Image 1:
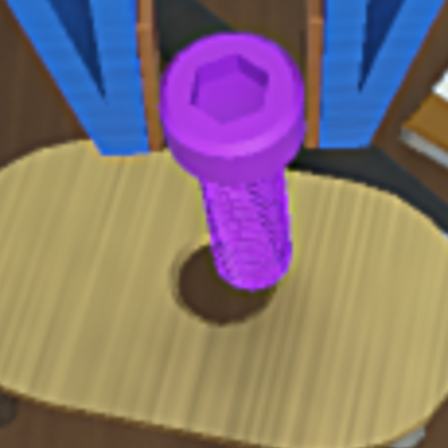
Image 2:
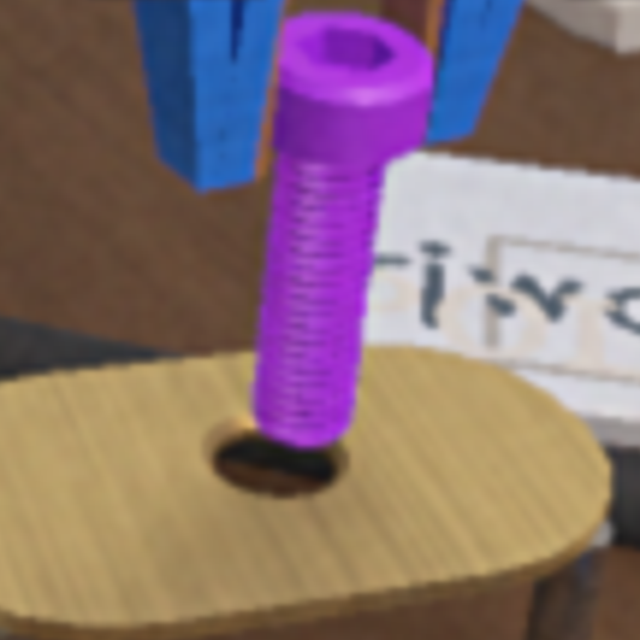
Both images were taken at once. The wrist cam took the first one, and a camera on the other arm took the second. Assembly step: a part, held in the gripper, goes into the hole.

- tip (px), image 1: [253, 255]
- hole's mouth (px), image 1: [223, 277]
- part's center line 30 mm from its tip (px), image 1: [231, 99]
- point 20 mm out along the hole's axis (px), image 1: [215, 171]
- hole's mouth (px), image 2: [275, 454]
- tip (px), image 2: [301, 415]
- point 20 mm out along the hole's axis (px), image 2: [303, 221]
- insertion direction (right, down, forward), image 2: [-0.11, 0.90, 0.42]
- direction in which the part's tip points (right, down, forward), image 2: [-0.11, 0.87, 0.48]
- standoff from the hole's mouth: 2 mm
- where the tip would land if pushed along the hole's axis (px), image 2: [298, 433]
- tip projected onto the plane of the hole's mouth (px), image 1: [253, 263]

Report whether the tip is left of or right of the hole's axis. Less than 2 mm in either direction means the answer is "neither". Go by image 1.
right

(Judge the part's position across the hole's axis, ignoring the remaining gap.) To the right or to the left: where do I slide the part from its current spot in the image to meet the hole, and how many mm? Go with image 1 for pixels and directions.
To the left, 3 mm

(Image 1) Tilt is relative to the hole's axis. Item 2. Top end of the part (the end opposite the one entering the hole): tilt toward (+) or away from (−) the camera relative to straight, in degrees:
3°

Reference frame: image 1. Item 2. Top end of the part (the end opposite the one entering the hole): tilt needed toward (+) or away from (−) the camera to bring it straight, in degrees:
-3°

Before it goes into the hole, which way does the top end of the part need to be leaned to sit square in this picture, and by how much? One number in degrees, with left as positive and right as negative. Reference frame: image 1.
-3°

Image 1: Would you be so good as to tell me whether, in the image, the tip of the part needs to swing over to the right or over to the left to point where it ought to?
It needs to swing 3° over to the left.

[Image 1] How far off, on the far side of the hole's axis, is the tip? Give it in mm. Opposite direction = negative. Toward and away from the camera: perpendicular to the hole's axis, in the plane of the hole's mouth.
1
